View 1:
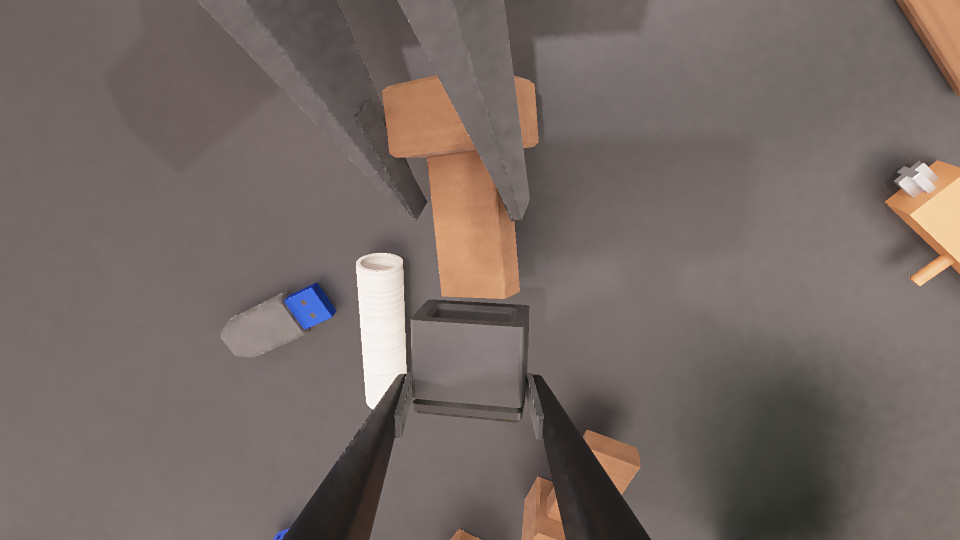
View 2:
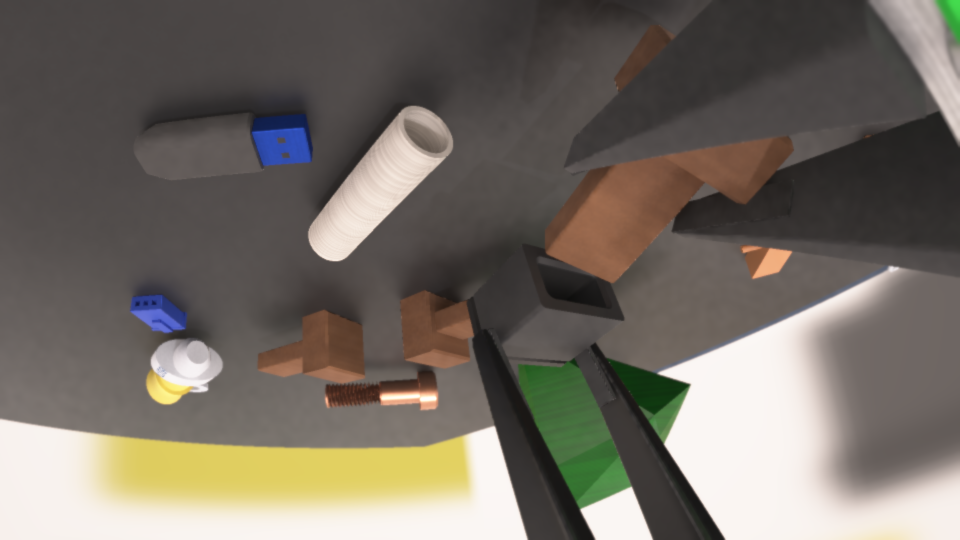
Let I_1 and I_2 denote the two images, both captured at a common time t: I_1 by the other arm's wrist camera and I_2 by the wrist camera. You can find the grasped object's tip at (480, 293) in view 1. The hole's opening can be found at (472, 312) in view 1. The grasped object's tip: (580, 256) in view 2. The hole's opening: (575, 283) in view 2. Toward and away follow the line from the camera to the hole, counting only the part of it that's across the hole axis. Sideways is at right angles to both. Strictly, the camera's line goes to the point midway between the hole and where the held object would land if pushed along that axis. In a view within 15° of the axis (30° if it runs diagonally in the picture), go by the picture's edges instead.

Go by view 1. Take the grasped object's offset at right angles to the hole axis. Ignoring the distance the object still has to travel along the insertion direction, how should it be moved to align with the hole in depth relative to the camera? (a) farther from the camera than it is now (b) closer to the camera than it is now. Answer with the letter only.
b
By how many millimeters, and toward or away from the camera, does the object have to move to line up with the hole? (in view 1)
5.3 mm toward the camera.
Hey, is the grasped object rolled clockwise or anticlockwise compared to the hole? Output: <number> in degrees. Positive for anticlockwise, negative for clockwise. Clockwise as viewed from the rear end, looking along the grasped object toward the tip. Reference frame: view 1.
-20.5
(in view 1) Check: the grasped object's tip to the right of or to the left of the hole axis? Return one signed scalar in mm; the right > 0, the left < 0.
+1.9
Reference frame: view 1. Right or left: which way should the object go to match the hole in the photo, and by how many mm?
Left, 1.9 mm
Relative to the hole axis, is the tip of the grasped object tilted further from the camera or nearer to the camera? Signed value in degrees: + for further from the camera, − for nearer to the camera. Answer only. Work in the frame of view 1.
-4.0
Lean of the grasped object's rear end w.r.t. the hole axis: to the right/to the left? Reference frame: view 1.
Left
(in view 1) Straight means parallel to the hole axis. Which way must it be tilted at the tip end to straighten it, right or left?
left
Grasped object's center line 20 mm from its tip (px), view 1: (472, 212)
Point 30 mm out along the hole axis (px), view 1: (473, 184)
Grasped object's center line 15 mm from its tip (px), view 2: (619, 209)
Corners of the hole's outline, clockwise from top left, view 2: (538, 259), (597, 274), (610, 306), (550, 294)
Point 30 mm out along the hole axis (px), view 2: (674, 195)
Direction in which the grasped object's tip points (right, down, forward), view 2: [-0.43, 0.63, 0.65]
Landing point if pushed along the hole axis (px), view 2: (571, 264)
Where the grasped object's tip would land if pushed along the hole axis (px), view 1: (480, 305)
